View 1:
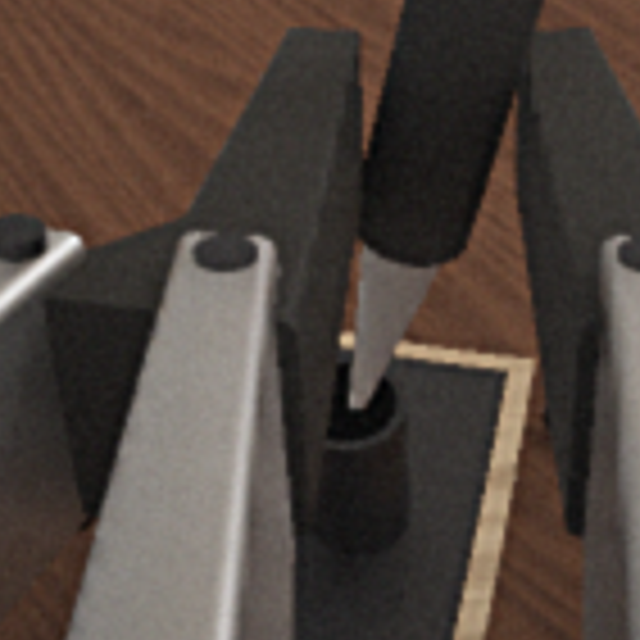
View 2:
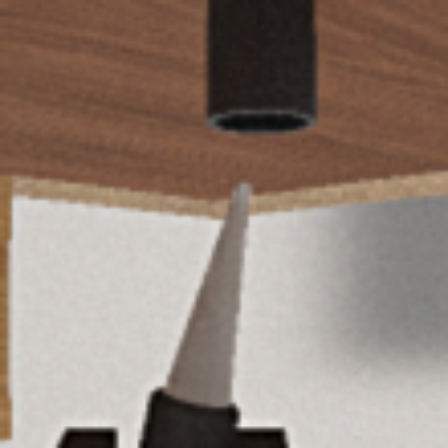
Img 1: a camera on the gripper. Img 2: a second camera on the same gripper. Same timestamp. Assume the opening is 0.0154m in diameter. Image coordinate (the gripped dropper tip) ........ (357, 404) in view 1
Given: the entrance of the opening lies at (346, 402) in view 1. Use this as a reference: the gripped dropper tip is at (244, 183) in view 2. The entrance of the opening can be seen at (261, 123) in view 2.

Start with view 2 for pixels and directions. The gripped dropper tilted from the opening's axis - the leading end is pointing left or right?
right

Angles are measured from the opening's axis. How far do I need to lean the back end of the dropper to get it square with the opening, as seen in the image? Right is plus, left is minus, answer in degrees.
13°

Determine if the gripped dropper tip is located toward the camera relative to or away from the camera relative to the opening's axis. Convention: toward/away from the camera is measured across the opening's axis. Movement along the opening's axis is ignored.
toward

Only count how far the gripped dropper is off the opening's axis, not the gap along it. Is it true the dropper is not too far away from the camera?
Yes

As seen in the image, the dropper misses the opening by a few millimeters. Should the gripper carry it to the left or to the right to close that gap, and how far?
To the right, 3 mm

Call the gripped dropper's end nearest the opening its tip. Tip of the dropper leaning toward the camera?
Yes

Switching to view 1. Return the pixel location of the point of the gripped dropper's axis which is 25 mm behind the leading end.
(393, 283)

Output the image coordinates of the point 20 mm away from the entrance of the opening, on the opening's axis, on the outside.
(337, 324)

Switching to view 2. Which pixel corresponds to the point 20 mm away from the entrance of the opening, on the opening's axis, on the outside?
(262, 244)

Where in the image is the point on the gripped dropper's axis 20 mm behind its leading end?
(216, 310)

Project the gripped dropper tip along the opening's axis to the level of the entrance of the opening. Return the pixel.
(244, 111)

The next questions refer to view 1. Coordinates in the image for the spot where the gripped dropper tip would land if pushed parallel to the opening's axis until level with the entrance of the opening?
(361, 444)

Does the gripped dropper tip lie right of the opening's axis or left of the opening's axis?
right
